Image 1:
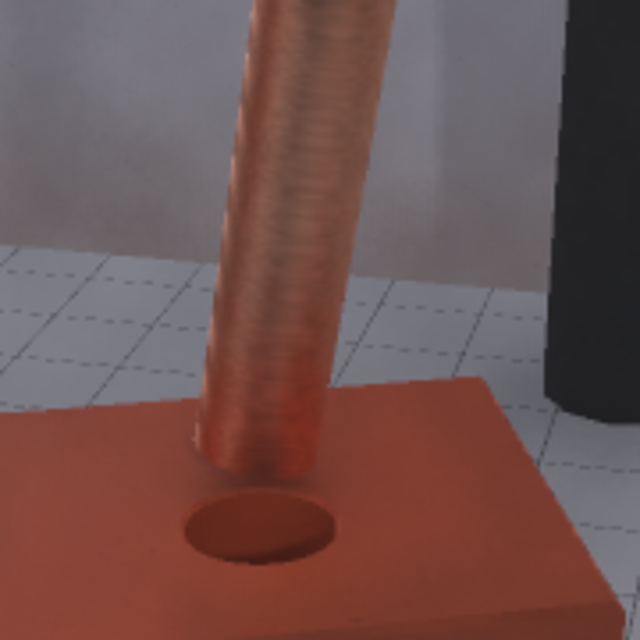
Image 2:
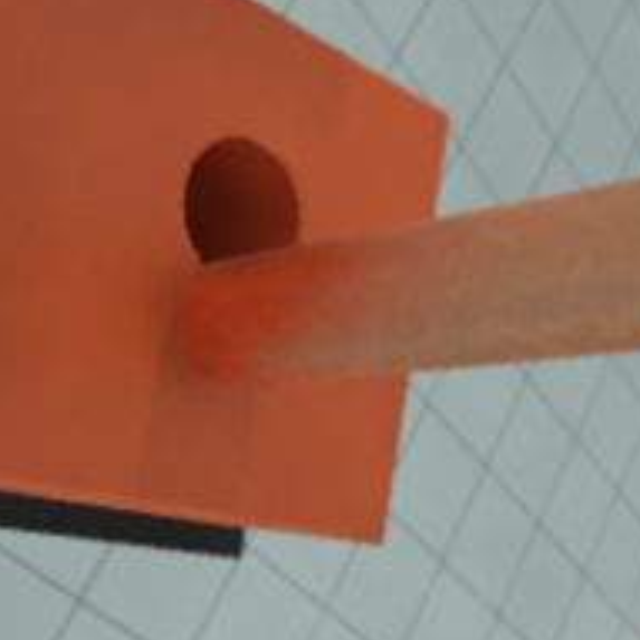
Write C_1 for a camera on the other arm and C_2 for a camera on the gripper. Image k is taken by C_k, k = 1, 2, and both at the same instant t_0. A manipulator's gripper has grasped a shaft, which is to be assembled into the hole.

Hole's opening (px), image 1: (260,524)
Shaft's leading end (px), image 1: (256,446)
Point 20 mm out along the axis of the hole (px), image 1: (257,374)
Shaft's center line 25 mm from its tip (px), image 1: (283,267)
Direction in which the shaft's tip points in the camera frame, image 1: [-0.15, 0.82, 0.55]
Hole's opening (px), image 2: (247,213)
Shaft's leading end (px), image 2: (235,324)
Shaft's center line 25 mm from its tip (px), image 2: (367,305)
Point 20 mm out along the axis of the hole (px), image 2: (365,210)
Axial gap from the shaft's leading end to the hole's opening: 3.3 mm
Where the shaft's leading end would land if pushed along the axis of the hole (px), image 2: (217,324)
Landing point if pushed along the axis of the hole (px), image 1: (256,469)

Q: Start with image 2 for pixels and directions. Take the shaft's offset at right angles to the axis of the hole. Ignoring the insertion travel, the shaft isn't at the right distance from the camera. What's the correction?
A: Move it farther from the camera.

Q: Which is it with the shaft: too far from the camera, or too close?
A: Too close to the camera, 5.7 mm.

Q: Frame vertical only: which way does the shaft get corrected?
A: Toward the top

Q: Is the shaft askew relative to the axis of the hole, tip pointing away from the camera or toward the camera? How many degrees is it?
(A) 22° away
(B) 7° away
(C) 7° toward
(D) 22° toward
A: B
